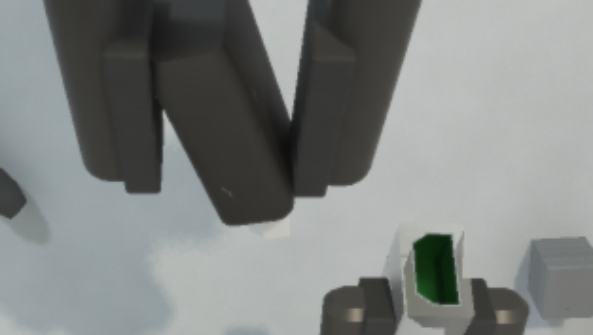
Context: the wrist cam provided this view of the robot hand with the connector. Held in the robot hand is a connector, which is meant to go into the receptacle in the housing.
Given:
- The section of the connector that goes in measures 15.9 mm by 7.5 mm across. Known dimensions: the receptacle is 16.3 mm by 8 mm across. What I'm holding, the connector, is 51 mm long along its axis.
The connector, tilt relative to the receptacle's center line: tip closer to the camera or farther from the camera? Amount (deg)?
Farther, 6°
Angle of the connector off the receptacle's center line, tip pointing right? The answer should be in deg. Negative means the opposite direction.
17
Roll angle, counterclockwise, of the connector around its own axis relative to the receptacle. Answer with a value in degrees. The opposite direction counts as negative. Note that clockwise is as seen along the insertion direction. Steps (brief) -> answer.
Across its tip, its midline runs from (250, 205) to (290, 200)
Matched to the receptacle, that would run from (250, 205) to (290, 200)
So it's rolled about 0°
Final answer: 0
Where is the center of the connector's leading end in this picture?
(270, 202)
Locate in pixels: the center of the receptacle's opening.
(435, 268)
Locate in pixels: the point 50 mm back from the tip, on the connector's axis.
(188, 12)
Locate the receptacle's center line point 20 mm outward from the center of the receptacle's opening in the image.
(459, 210)
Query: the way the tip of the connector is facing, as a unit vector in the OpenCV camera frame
[0.31, 0.46, 0.83]
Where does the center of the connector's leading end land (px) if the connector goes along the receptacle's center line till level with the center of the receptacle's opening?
(263, 252)
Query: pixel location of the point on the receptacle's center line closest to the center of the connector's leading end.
(455, 220)
